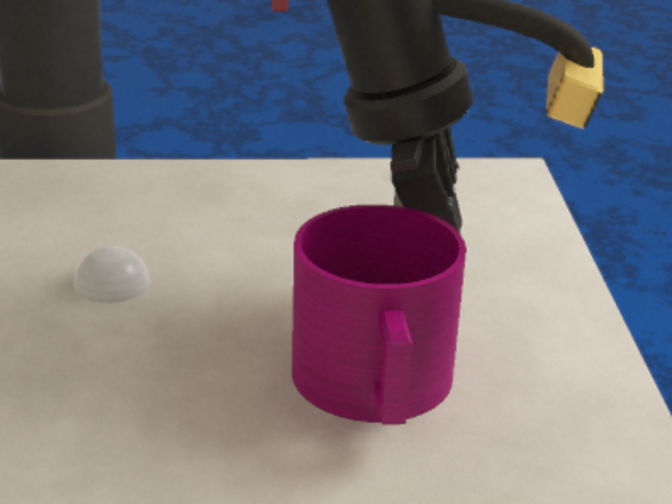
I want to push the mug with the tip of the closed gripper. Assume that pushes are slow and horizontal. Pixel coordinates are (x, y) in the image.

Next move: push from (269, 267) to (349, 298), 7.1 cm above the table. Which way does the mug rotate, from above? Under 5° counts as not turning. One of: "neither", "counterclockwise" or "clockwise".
counterclockwise
